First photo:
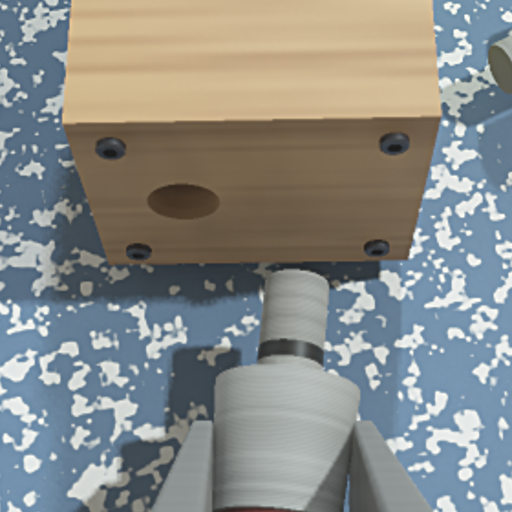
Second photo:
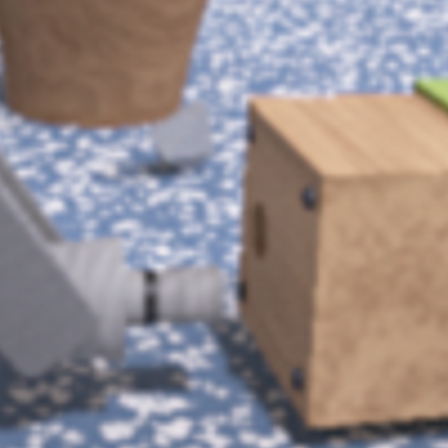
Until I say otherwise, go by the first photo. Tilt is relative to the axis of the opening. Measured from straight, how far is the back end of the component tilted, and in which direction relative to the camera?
2°, away from the camera
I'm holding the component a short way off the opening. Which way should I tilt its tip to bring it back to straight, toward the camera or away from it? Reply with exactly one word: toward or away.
away
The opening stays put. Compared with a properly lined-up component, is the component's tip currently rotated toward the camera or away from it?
The tip is rotated 2° toward the camera.
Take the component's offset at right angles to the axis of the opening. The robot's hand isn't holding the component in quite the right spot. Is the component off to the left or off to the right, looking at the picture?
It's off to the right.
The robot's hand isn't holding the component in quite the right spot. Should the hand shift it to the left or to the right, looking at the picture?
It should shift it to the left.
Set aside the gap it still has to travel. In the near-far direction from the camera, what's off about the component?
It's too far from the camera.
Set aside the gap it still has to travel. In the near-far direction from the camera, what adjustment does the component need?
Move it nearer the camera.
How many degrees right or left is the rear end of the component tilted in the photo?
6° left.
